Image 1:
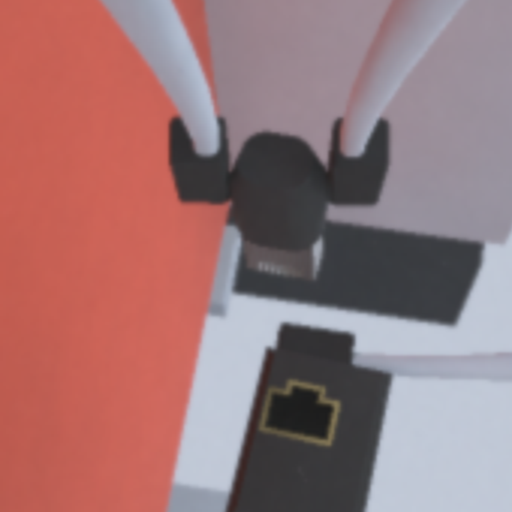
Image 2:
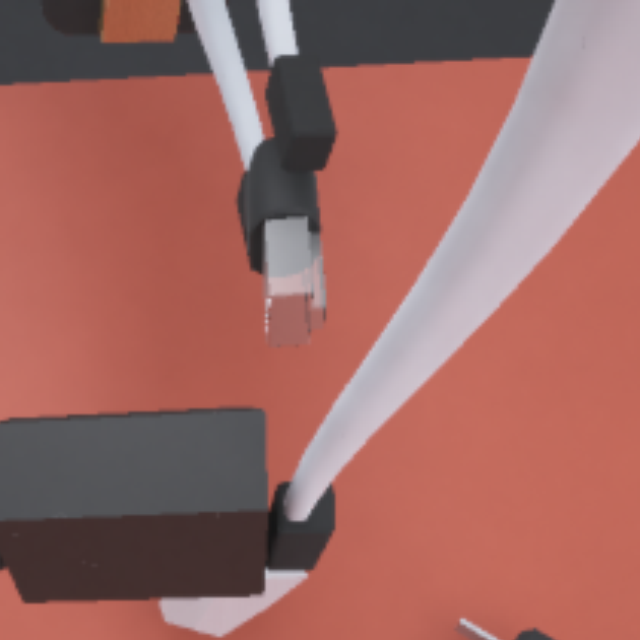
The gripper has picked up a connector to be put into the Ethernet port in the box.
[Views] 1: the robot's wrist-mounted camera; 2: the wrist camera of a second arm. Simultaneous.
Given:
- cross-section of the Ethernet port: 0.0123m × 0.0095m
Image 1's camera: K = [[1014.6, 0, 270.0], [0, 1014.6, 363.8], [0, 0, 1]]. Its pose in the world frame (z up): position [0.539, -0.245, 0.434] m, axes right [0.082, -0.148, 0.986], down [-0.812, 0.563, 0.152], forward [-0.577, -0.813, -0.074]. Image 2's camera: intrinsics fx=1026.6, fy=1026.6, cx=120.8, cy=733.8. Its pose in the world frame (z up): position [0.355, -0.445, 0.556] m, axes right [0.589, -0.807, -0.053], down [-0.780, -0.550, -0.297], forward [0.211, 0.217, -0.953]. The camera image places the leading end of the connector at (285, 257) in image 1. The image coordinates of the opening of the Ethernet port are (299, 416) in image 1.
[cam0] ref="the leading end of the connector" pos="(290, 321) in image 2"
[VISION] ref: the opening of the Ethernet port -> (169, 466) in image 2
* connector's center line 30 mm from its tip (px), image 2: (278, 175)
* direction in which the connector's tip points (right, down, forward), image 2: [0.01, 0.94, -0.33]
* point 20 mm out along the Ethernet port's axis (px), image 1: (302, 382)
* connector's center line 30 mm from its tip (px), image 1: (276, 169)
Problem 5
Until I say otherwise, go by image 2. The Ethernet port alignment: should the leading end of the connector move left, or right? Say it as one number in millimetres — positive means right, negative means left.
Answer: -18.2
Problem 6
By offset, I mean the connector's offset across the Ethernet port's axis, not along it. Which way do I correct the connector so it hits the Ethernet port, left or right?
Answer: left
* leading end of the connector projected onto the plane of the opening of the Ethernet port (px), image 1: (284, 321)
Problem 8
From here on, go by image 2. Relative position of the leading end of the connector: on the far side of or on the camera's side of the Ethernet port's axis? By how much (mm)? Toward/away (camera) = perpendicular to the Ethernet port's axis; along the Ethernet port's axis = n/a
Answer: far side, 7.1 mm
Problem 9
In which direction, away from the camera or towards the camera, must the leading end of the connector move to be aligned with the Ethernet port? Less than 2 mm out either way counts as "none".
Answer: towards
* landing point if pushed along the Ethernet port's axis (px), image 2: (295, 486)
